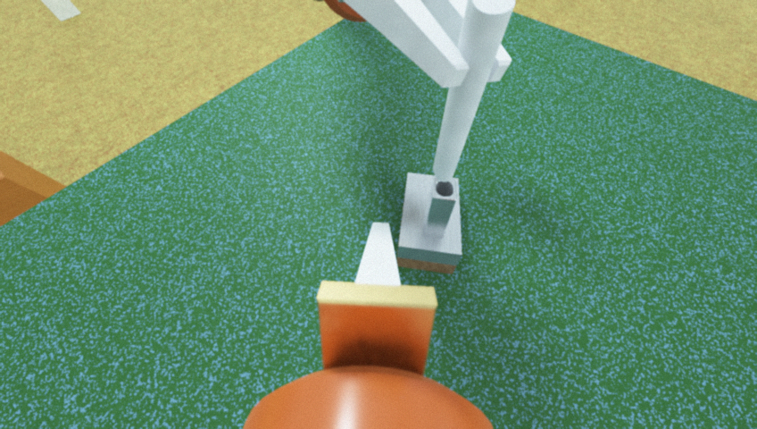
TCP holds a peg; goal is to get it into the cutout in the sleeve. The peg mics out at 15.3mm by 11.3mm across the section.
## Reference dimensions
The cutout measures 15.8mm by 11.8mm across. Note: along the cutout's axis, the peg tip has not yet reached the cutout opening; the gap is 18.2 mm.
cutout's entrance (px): x=444, y=188
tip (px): x=442, y=171
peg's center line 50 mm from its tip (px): x=458, y=116
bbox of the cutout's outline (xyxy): [436, 180, 453, 196]
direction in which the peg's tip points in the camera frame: [0.09, 0.35, 0.93]
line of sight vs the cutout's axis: 46°
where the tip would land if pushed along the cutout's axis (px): x=437, y=191
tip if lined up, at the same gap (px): x=450, y=168

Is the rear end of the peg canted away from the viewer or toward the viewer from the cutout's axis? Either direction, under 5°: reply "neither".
toward

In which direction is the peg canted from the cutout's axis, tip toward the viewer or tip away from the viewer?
away

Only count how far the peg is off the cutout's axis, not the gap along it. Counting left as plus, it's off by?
4 mm

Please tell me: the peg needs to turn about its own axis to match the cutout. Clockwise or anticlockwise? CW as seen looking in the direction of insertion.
clockwise

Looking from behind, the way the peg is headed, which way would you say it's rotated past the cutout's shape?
Counterclockwise.

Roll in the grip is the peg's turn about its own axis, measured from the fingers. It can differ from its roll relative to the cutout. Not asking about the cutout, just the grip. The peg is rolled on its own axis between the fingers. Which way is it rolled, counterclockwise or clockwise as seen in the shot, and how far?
Clockwise, 11°

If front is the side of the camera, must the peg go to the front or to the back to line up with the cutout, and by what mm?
To the back, 5 mm.
